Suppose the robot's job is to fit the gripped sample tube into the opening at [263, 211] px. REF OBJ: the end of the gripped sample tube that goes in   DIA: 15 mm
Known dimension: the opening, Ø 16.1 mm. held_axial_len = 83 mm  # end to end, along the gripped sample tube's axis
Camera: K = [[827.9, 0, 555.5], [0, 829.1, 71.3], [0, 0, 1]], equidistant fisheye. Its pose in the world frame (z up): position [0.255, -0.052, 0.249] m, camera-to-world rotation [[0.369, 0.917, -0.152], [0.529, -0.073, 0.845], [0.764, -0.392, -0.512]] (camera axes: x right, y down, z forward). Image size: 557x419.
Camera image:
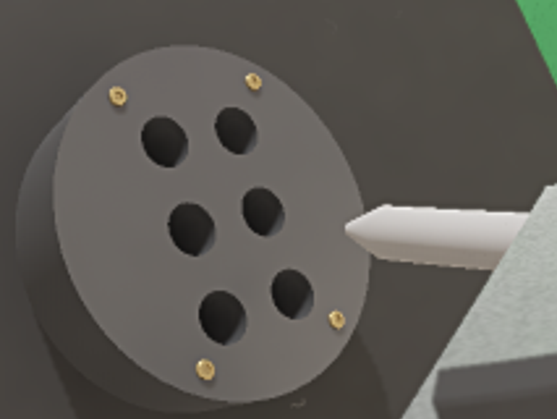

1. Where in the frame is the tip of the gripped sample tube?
[349, 229]
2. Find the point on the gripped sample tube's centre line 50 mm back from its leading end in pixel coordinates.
[495, 241]
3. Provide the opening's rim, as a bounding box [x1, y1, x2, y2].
[241, 187, 284, 236]
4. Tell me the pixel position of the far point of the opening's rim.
[281, 203]
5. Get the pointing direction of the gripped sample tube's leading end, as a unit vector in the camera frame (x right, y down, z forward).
[-0.88, 0.05, 0.47]
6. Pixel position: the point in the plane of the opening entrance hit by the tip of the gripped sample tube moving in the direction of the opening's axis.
[294, 253]
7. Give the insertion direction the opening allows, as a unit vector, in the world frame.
[0.00, 0.00, -1.00]
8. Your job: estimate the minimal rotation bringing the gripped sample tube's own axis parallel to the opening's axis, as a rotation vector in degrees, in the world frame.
[5, -21, 0]
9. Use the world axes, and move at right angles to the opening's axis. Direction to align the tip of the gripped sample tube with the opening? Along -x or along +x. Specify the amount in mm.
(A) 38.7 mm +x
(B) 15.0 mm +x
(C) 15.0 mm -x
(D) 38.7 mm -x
C
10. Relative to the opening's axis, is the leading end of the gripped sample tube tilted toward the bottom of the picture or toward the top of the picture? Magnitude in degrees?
up, 21°
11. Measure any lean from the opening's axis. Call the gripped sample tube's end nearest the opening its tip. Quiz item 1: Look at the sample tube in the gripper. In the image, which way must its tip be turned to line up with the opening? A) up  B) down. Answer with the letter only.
B
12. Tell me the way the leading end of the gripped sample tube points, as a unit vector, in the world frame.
[-0.35, -0.08, -0.93]
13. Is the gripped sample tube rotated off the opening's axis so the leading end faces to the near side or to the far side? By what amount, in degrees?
near side, 2°
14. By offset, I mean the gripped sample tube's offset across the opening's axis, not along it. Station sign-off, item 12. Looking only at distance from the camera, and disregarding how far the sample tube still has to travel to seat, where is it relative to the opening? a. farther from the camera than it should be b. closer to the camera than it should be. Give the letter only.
a
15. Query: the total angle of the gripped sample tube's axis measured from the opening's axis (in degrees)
21°
